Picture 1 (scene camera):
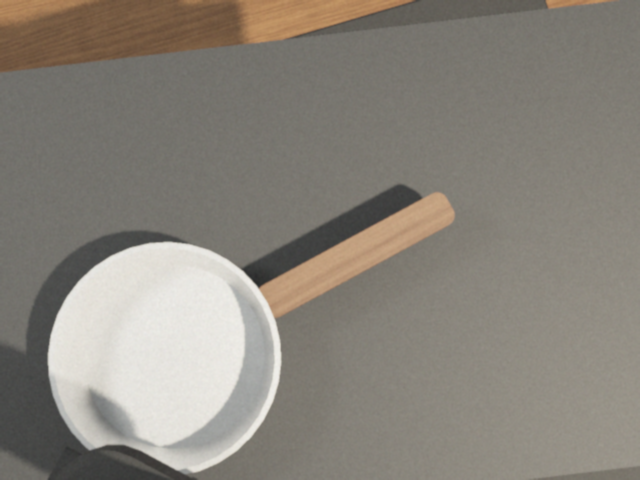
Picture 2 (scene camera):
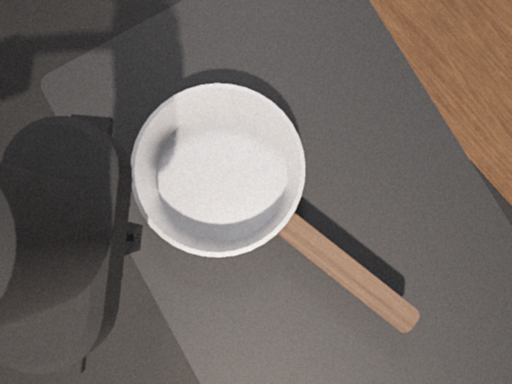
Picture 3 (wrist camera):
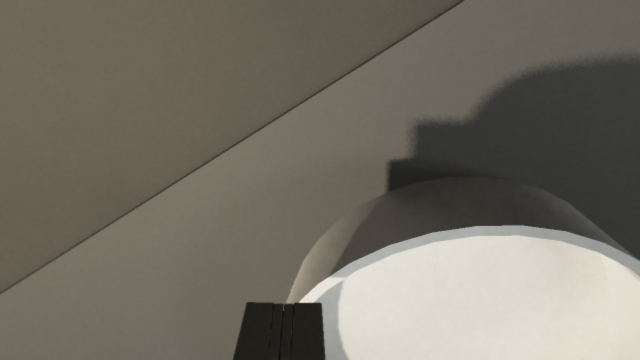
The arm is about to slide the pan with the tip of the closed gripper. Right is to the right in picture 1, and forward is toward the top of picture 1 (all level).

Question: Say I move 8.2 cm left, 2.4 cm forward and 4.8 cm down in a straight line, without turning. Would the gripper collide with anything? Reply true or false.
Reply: true
